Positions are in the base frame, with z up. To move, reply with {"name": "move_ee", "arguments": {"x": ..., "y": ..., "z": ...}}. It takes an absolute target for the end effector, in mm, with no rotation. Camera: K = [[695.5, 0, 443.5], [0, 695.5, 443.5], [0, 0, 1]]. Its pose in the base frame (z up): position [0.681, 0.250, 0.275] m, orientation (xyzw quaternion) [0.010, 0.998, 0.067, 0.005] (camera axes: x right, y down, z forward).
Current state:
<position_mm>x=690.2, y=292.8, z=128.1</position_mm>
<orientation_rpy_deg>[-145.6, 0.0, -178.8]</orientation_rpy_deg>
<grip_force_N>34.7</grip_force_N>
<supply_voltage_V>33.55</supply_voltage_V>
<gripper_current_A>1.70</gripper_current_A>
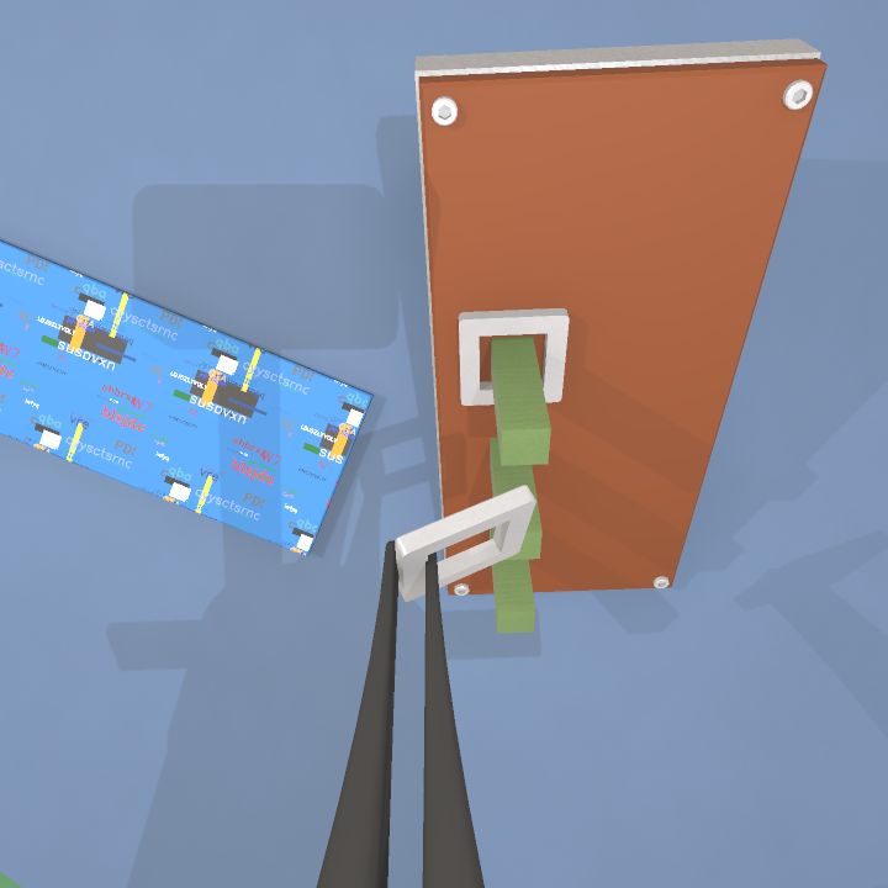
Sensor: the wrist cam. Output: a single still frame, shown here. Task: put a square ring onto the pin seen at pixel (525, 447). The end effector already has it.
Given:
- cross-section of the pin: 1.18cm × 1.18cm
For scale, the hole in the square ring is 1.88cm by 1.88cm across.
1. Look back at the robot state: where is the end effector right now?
x=690.2, y=292.8, z=128.1
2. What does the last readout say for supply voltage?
33.55 V
